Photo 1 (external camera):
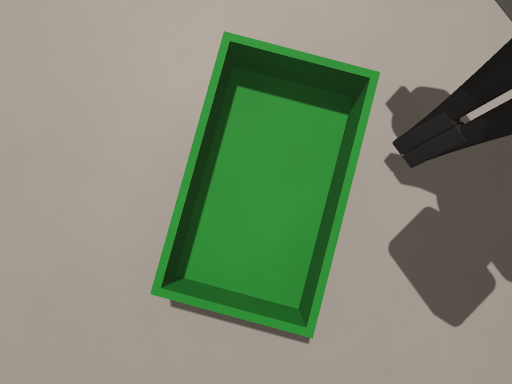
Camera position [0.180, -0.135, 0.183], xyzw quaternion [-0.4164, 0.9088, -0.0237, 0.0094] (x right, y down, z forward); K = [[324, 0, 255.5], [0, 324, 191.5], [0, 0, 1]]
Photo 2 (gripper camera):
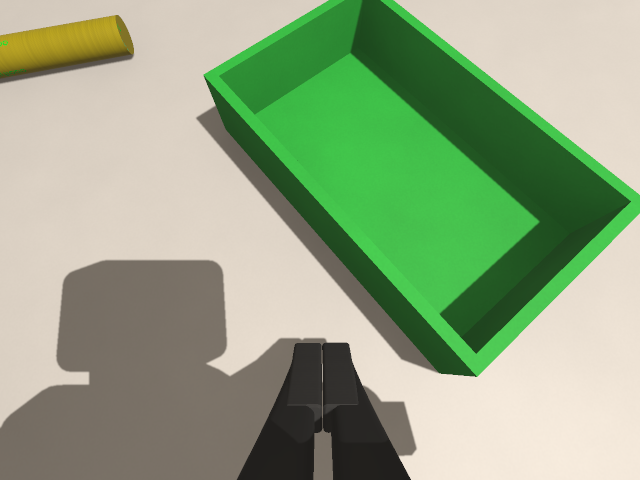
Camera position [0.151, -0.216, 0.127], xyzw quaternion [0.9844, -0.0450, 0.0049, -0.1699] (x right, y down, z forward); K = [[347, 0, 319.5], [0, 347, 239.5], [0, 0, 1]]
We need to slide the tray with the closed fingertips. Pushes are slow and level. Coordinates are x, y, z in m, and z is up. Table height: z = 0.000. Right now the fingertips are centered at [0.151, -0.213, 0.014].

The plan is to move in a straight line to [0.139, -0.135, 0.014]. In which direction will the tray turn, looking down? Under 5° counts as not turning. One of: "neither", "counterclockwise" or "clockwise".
clockwise

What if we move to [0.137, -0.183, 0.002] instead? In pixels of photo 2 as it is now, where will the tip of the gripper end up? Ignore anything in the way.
[277, 273]

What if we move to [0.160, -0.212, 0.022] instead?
[352, 343]

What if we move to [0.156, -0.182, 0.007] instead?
[325, 260]

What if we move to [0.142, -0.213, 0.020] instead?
[290, 355]
